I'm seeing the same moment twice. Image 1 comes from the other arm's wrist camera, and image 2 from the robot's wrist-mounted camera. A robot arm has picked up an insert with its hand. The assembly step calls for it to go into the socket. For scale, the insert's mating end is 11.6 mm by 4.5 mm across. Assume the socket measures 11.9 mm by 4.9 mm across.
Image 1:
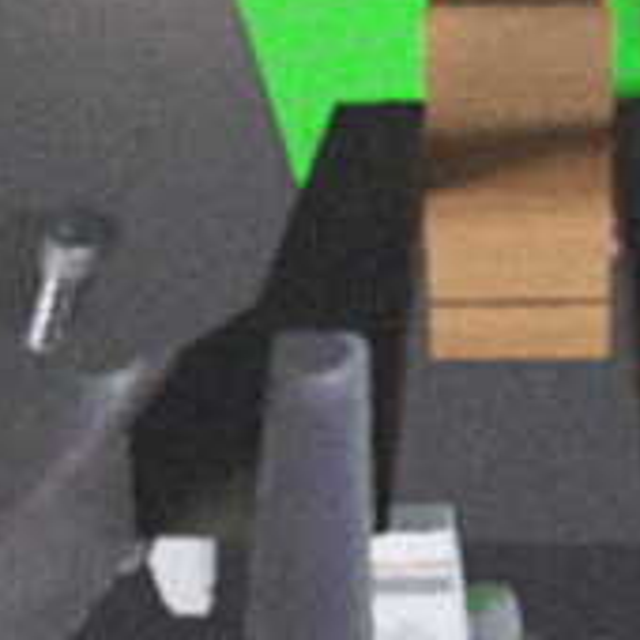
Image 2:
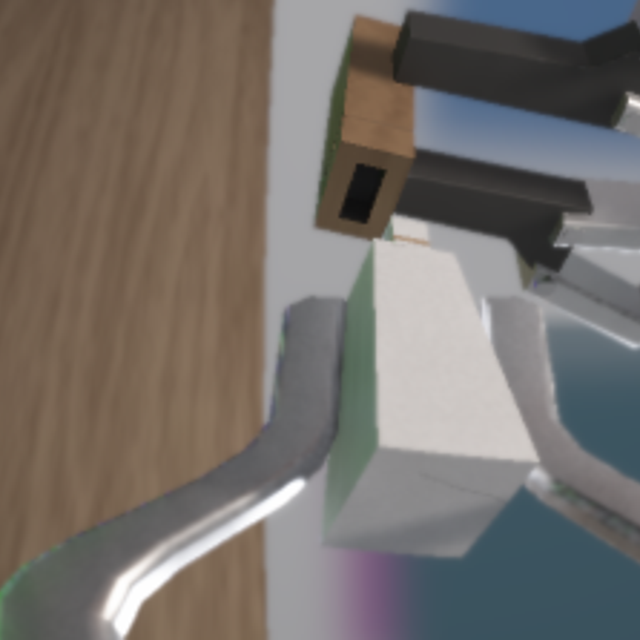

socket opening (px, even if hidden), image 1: (519, 319)
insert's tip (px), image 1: (400, 519)
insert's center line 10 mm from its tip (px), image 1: (399, 593)
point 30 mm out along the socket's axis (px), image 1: (519, 531)
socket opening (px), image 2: (362, 194)
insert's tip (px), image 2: (393, 251)
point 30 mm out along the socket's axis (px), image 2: (352, 338)
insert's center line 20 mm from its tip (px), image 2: (408, 374)
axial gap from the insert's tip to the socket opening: 26 mm
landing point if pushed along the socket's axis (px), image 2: (396, 129)
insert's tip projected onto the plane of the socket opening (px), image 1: (393, 330)

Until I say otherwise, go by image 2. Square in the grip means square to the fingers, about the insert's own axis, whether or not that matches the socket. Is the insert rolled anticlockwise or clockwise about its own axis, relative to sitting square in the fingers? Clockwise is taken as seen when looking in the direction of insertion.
clockwise

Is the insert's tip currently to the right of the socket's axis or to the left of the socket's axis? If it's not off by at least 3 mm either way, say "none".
right

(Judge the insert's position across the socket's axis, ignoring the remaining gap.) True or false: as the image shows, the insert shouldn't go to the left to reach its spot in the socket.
False

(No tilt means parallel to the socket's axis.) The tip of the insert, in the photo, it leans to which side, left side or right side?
left

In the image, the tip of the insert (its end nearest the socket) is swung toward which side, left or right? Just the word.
left

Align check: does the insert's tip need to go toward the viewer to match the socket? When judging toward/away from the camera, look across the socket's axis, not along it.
no
